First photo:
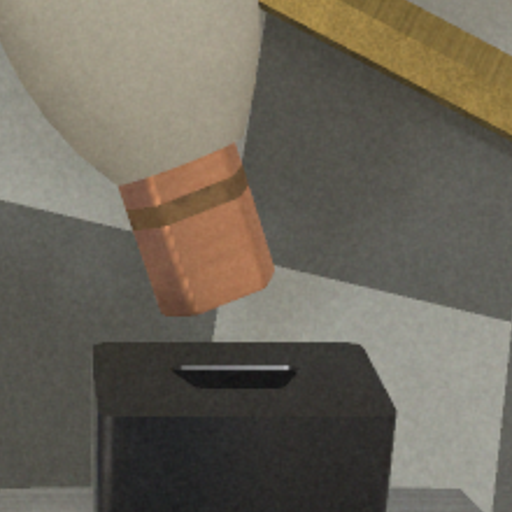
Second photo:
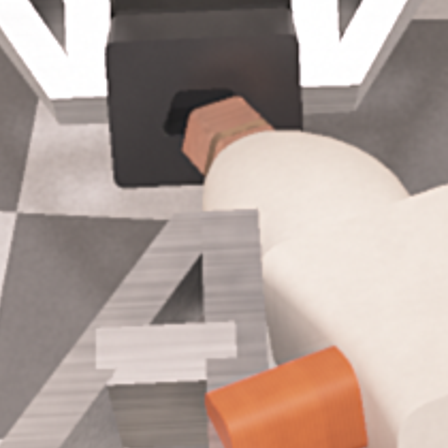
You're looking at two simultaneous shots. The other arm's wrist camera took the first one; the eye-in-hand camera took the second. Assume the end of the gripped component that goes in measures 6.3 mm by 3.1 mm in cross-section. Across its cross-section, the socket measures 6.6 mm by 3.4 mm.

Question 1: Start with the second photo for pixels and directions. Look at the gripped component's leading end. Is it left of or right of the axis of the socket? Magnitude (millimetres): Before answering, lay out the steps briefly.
Tip at x=217, y=121, socket at x=205, y=112
Gap along the axis ≈ 4.5 mm
Pushed straight in, it lands at x=217, y=103
Its miss has a component of 12.0 px right
Scale that way ≈ 12.99 px/mm
Offset = 12.0 / 12.99 = 0.9 mm
Answer: 0.9 mm right
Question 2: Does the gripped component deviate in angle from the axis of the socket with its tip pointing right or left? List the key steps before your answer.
Tip at x=217, y=121
30 mm back along its center line: x=401, y=311
If it were straight, that would be at x=223, y=284
The difference has a component of 180.9 px right
At about 17.37 px/mm, that's 180.9 / 17.37 = 10.4 mm
Its rear end leans asin(10.4 / 30) = 20° that way, so its tip points left
Answer: Left
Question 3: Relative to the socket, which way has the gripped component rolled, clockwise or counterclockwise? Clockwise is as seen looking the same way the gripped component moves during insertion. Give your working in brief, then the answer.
Across its tip, its midline runs from x=179, y=133 to x=255, y=108
Matched to the socket, that would run from x=179, y=128 to x=256, y=114
So it's rolled about 8° counterclockwise
Answer: Counterclockwise
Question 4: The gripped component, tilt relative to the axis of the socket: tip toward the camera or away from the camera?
Toward
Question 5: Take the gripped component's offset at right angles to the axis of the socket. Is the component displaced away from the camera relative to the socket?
No
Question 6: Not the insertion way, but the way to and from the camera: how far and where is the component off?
0.7 mm too close to the camera
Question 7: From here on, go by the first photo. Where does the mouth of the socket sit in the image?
x=237, y=377
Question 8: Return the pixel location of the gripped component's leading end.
x=224, y=298
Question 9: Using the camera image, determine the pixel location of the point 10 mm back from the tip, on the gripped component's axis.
x=161, y=105
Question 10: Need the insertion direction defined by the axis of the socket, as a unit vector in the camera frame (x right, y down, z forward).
[0.00, 0.88, 0.47]
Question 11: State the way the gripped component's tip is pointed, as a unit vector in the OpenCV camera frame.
[0.34, 0.87, 0.35]
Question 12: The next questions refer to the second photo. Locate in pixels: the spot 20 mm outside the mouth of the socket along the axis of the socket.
x=206, y=205
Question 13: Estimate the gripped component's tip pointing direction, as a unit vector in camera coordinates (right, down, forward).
[-0.38, -0.46, 0.80]
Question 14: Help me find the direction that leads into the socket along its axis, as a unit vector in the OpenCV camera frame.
[-0.04, -0.41, 0.91]
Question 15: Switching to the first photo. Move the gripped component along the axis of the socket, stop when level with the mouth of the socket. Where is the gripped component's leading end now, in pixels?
x=220, y=381
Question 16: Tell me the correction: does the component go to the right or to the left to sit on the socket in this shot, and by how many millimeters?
To the right, 0.9 millimeters
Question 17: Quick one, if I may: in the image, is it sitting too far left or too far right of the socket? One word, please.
left
